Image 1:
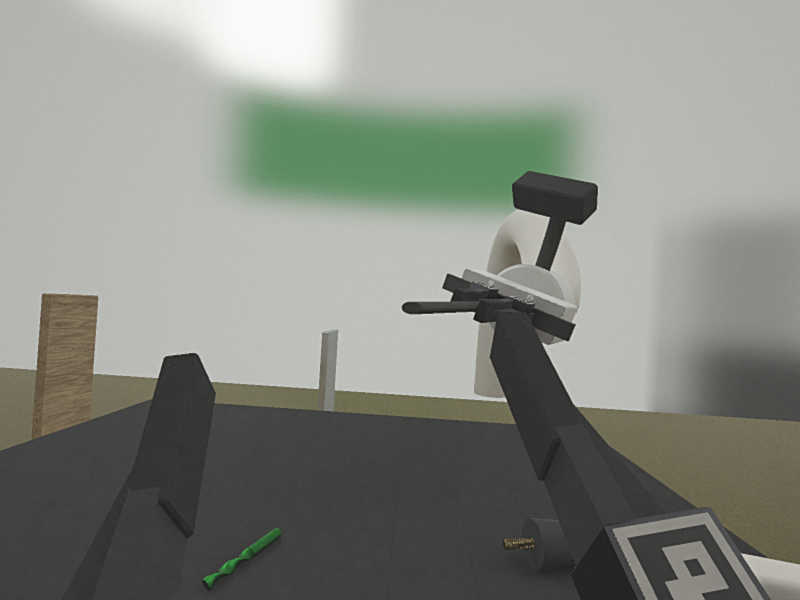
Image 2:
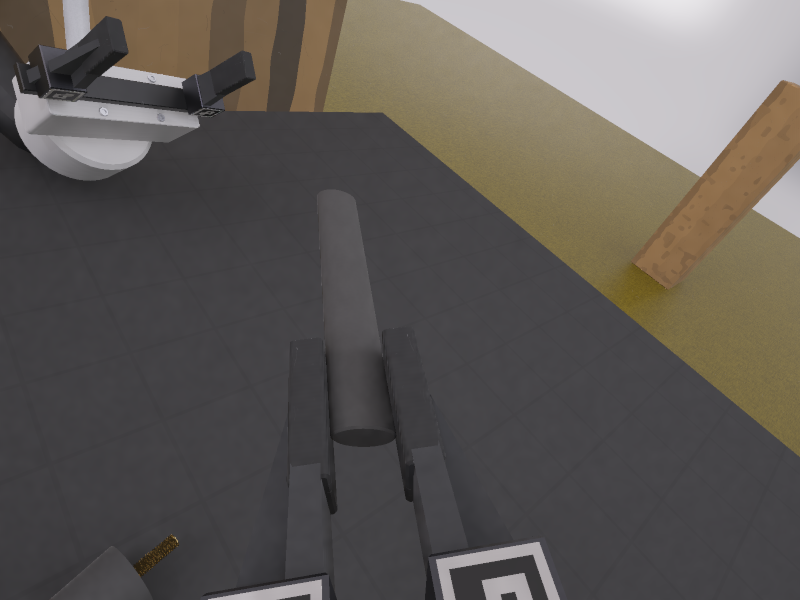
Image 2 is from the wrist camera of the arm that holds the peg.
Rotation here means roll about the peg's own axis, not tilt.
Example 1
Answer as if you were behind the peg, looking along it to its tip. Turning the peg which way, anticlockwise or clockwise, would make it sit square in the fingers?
anticlockwise
